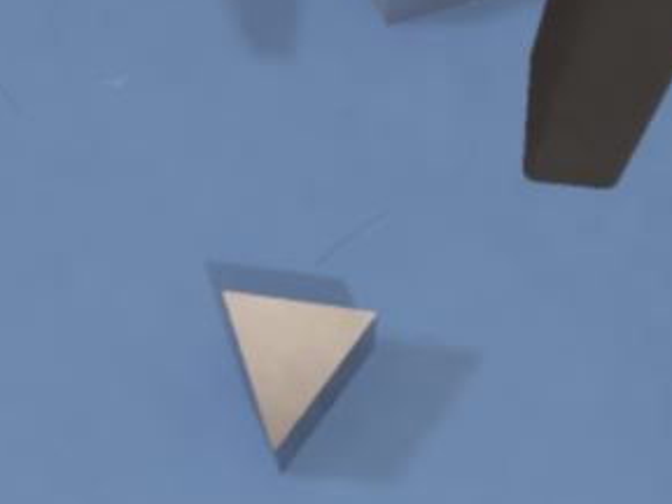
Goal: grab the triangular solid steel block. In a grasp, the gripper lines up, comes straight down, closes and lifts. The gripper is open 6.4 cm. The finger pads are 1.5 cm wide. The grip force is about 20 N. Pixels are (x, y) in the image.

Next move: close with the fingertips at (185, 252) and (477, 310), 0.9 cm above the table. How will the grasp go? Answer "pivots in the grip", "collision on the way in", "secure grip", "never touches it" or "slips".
never touches it
